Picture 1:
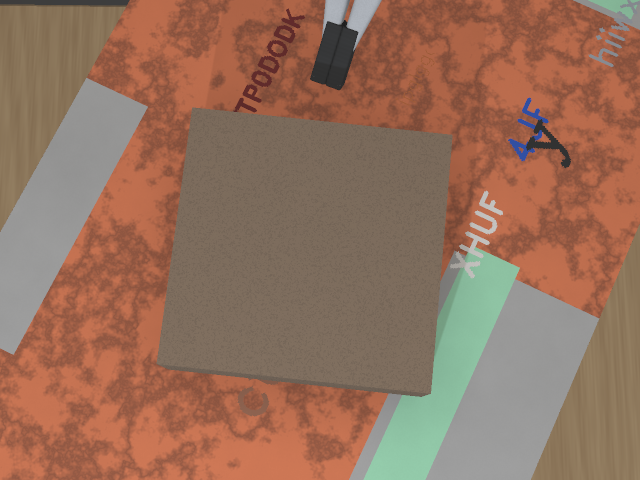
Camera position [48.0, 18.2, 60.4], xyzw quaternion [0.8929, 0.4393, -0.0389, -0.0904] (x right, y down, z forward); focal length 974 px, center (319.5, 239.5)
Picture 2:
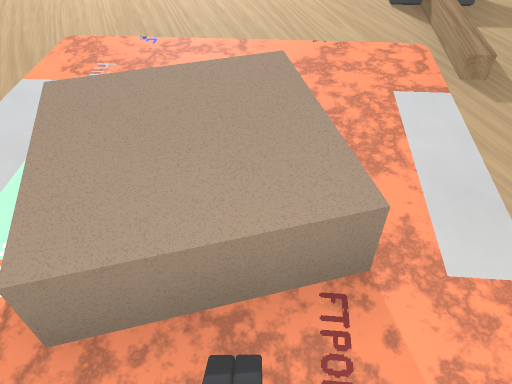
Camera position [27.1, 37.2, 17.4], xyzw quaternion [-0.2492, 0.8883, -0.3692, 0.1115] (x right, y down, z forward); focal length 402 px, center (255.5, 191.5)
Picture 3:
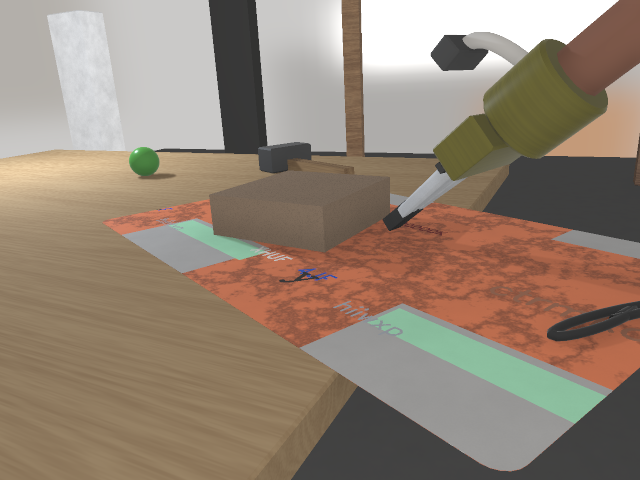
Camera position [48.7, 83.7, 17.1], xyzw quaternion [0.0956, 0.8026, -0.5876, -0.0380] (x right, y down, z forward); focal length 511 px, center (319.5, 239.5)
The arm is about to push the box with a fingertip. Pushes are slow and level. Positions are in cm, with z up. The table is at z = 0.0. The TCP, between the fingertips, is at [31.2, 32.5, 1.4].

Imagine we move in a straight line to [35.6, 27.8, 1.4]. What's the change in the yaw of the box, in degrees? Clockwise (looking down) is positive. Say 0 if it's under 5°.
0
